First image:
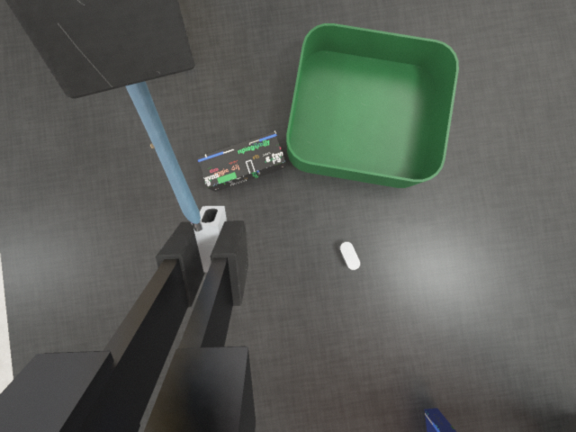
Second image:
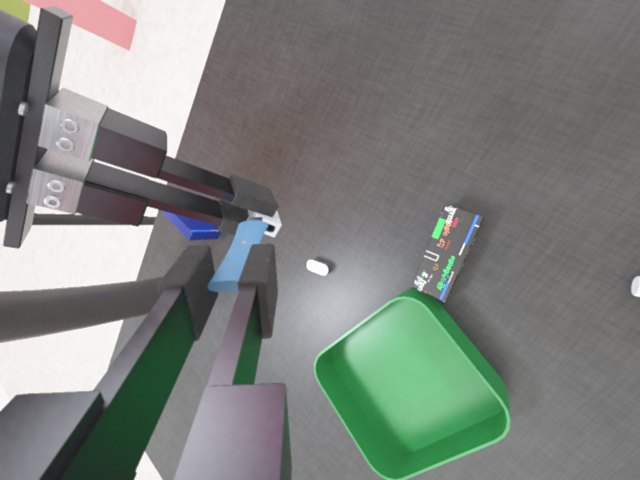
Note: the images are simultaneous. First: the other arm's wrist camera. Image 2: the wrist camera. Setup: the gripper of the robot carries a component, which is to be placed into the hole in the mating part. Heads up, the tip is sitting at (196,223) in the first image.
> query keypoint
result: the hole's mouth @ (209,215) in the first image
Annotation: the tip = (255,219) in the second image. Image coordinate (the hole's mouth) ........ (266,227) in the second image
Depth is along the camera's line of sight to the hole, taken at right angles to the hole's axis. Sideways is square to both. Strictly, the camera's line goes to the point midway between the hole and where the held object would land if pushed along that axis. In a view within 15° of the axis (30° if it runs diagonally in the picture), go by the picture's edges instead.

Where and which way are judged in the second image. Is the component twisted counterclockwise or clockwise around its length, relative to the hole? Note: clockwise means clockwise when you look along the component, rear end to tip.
Counterclockwise
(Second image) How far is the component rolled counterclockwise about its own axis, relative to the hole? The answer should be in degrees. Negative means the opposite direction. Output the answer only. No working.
31
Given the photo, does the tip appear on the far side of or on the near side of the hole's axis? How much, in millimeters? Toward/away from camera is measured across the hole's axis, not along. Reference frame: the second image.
7 mm to the near side
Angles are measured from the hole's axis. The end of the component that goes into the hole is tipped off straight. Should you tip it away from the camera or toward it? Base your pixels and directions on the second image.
toward
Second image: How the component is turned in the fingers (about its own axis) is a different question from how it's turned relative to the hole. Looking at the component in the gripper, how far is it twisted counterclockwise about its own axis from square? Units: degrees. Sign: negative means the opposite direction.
0
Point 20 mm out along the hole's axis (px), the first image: (201,169)
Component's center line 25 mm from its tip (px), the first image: (173,171)
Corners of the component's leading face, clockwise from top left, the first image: (188,218), (196,215), (203,229), (196,232)
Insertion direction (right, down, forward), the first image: [0.01, 0.85, 0.53]
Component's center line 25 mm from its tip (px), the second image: (248,238)
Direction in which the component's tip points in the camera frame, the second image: [-0.04, -0.42, 0.90]
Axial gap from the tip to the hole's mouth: 2 mm
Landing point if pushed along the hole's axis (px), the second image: (255,218)
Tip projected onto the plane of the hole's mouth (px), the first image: (196,227)
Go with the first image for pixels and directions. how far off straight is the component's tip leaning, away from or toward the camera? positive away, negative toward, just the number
+15°
